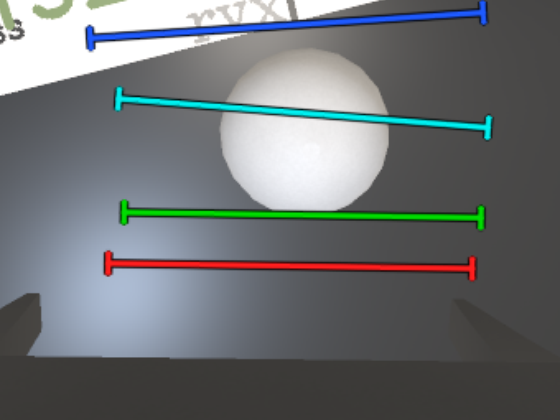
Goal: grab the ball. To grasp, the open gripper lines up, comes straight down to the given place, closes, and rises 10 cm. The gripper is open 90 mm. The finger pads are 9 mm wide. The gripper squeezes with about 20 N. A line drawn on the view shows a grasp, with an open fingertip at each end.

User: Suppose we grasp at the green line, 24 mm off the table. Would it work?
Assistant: No
